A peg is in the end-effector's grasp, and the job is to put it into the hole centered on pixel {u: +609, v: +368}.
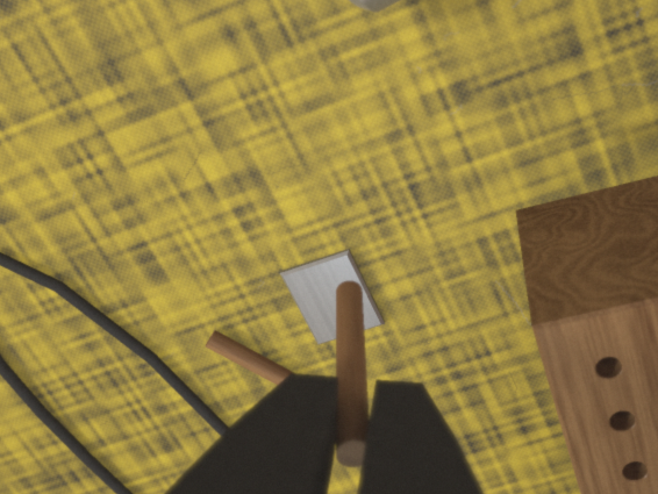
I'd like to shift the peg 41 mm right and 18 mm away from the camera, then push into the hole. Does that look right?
Not yet. Swing the peg's tail end 8 degrees left, pivoting on its tip. Then make that move, and slide it straight in.

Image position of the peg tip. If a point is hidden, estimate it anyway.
[349, 291]

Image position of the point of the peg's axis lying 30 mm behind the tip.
[352, 429]

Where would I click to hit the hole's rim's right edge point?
[622, 367]

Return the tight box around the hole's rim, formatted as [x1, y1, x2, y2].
[595, 357, 622, 378]

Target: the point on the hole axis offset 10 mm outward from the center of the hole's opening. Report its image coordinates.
[620, 410]

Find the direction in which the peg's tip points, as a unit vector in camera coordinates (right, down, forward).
[-0.12, -0.40, 0.91]

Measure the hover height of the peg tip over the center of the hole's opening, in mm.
2 mm

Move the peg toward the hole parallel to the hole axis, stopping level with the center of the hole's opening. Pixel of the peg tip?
[350, 284]

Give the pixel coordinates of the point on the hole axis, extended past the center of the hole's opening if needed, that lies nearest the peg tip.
[611, 375]
